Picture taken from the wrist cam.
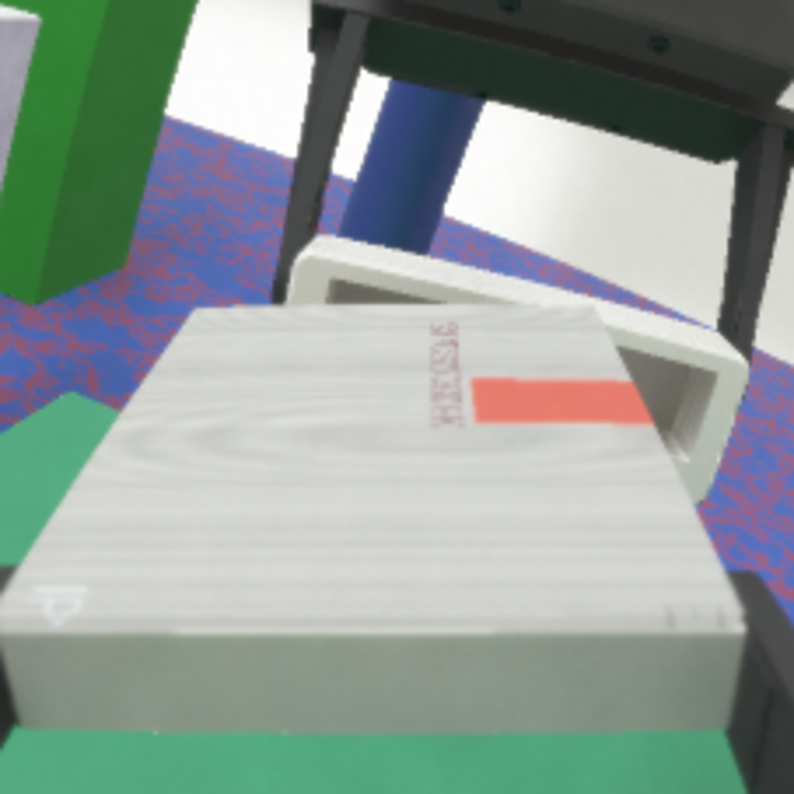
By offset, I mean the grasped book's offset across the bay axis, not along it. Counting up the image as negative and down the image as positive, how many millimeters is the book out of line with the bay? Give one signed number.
-9 mm
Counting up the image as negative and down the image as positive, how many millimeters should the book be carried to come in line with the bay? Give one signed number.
+9 mm
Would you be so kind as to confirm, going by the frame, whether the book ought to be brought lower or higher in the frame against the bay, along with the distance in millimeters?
Lower, 9 mm
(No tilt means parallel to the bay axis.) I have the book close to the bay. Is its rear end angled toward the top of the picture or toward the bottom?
Bottom
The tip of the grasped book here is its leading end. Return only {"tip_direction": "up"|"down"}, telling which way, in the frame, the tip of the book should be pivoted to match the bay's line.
{"tip_direction": "down"}
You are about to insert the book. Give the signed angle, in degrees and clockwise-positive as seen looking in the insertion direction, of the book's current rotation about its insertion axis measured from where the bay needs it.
-13°
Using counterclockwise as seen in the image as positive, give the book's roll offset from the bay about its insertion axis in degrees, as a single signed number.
13
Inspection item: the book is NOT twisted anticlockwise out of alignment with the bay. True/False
False
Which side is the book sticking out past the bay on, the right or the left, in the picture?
left
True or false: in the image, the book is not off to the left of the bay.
False
